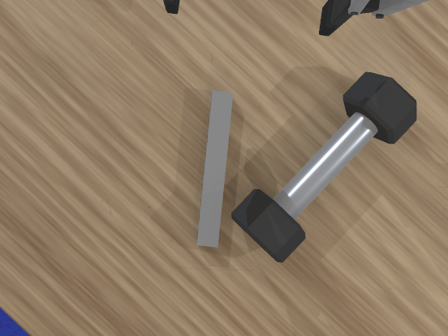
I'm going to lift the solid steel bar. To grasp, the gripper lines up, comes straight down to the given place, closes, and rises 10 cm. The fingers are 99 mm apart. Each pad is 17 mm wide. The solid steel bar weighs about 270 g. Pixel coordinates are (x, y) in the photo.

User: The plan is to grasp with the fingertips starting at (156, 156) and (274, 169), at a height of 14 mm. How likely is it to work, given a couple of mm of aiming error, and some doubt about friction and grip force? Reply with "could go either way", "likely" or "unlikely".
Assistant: could go either way
